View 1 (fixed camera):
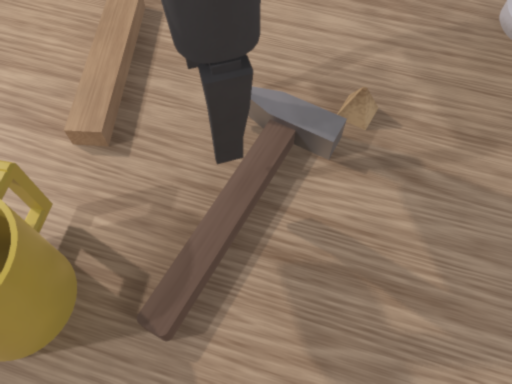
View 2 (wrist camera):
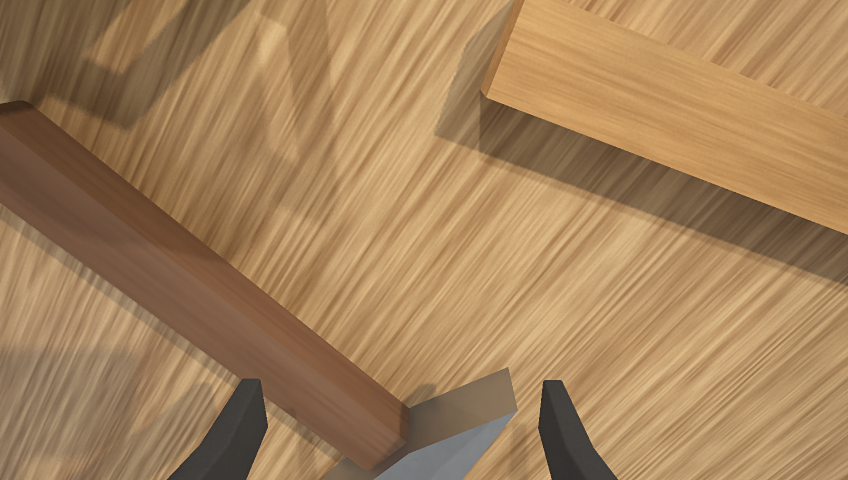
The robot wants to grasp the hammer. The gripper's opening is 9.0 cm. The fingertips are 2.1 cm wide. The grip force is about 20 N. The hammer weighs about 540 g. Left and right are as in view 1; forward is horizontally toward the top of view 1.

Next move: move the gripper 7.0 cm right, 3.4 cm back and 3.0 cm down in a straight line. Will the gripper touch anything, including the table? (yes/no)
yes
